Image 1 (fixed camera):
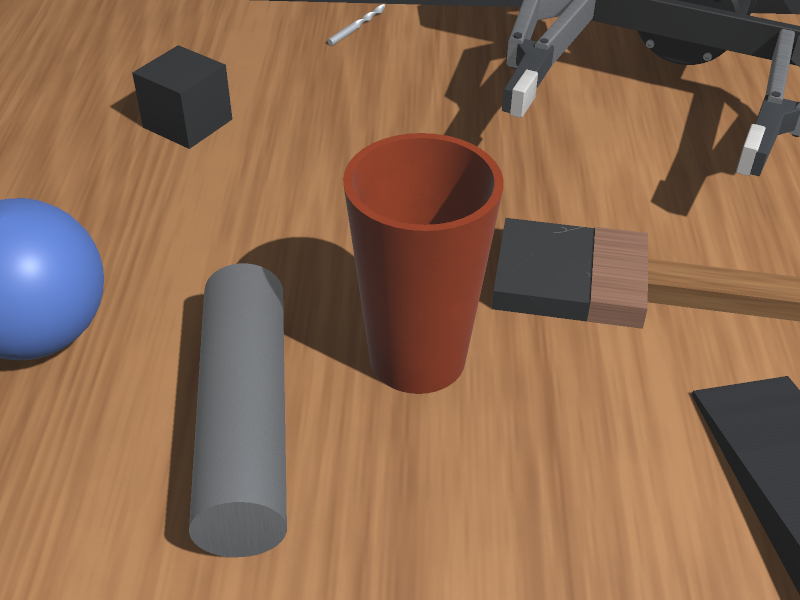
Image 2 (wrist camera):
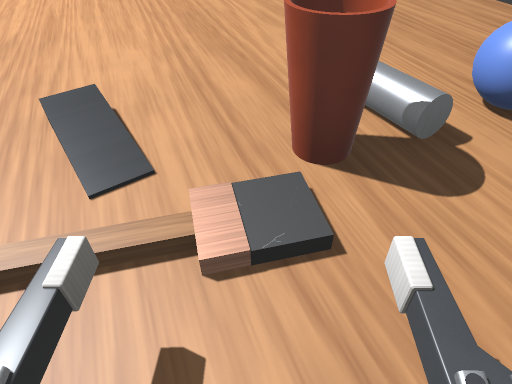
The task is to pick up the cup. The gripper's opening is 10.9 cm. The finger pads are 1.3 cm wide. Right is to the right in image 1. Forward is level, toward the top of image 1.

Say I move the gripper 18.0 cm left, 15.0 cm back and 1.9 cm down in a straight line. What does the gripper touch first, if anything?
The solid steel rod
